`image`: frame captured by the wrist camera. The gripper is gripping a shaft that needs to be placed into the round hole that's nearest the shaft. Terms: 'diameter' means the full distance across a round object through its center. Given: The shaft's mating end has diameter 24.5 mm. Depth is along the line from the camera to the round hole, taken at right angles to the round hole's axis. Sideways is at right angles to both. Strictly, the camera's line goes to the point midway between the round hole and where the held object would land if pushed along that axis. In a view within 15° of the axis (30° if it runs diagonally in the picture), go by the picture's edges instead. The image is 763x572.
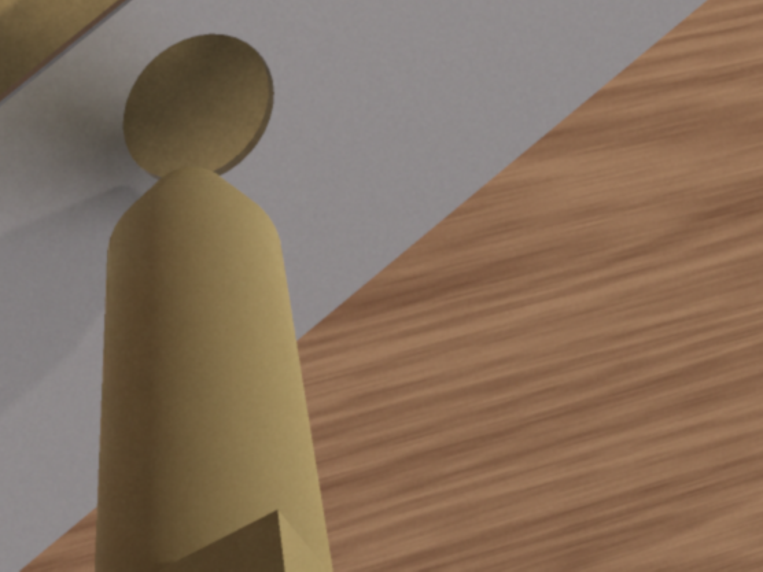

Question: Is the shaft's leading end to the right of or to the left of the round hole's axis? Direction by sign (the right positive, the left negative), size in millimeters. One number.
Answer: -10.7

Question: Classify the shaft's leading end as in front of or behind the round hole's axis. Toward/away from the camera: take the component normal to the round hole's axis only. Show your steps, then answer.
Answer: Tip at [191, 205], round hole at [199, 110]
Gap along the axis ≈ 9.6 mm
Pushed straight in, it lands at [165, 176]
Its miss has a component of 24.8 px away from the viewer
Scale that way ≈ 5.29 px/mm
Offset = 24.8 / 5.29 = 4.7 mm
So: behind
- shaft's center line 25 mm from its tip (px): [196, 300]
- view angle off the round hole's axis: 35 degrees
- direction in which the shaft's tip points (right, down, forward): [0.01, -0.41, 0.91]
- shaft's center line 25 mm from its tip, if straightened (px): [266, 291]
